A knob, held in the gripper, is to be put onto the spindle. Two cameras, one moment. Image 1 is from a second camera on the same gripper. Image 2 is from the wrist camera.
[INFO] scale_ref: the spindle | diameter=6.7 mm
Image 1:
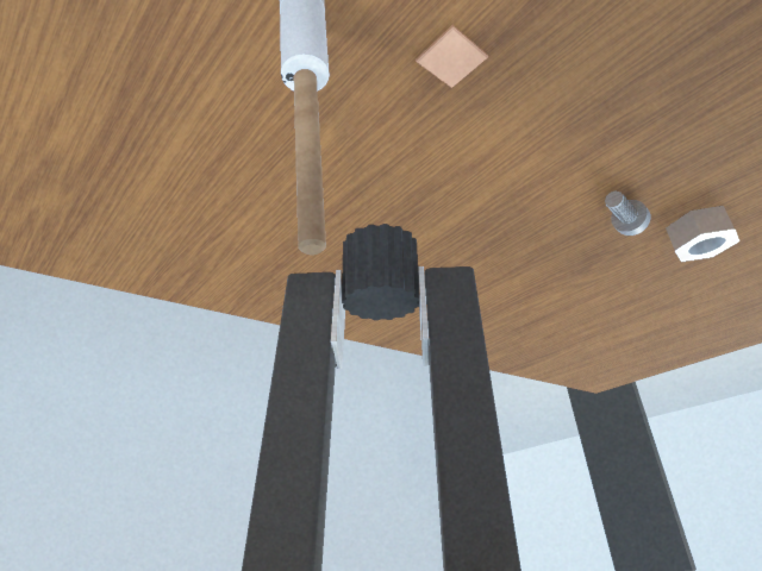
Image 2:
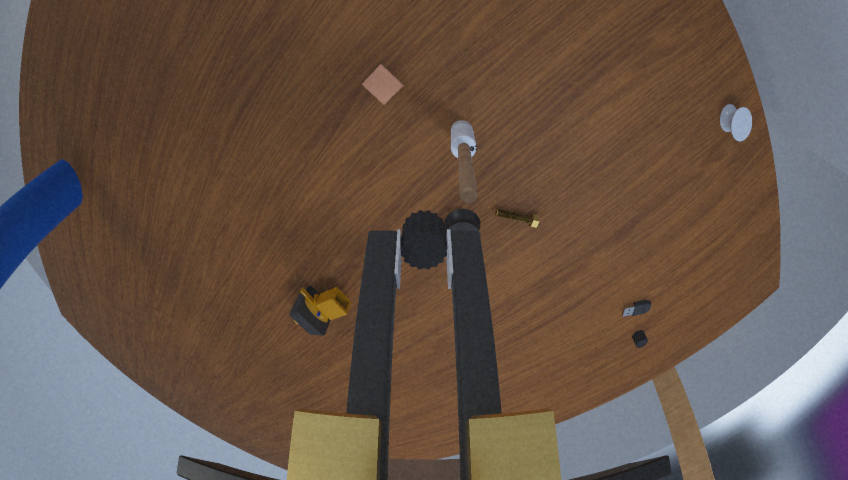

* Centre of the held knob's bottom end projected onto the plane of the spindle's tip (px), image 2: (425, 218)
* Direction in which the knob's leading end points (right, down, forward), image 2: [0.00, -0.58, 0.81]
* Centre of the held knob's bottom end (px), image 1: (380, 244)
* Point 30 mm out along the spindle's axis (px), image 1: (317, 368)
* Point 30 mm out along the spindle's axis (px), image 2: (472, 241)
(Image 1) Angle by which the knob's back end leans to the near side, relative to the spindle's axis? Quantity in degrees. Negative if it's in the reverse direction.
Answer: 1
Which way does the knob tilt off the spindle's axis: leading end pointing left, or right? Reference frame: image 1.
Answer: Right
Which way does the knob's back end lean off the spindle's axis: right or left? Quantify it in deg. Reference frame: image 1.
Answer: Left, 5°
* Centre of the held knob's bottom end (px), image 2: (424, 228)
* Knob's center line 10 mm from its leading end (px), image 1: (380, 285)
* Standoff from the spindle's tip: 7 mm
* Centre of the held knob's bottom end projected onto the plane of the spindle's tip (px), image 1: (377, 217)
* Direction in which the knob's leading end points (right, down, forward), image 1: [-0.01, -0.88, 0.47]
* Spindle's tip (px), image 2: (468, 196)
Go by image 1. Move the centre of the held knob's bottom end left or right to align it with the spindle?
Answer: Left
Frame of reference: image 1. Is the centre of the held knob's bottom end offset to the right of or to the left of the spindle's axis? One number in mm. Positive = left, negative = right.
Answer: -15
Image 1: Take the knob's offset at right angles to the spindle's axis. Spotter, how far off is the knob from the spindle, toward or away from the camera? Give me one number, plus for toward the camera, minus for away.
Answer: +12 mm
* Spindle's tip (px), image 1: (312, 249)
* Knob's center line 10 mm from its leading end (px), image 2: (424, 244)
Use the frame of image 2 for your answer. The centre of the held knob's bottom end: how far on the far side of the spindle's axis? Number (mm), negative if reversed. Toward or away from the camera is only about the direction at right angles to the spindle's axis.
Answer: 11
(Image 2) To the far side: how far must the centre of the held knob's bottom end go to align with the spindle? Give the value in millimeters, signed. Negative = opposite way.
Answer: -11
